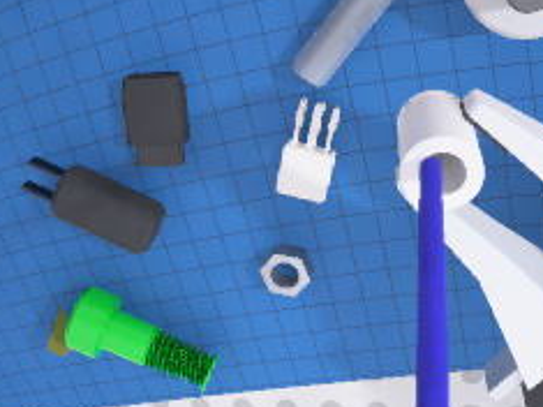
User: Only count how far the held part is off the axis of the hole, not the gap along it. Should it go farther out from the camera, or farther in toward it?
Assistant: Farther out from the camera, 3 mm.

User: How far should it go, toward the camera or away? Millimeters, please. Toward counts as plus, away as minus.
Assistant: -3 mm

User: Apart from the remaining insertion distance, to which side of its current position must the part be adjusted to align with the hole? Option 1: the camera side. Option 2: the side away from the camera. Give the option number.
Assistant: 2

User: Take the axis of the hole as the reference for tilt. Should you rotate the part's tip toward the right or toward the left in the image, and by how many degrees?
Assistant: Toward the left, 3°

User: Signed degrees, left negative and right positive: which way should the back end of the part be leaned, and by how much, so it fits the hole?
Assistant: +3°

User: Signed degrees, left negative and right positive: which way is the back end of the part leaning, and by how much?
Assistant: -3°

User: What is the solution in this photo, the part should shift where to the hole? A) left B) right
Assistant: B

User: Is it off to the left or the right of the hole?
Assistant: left
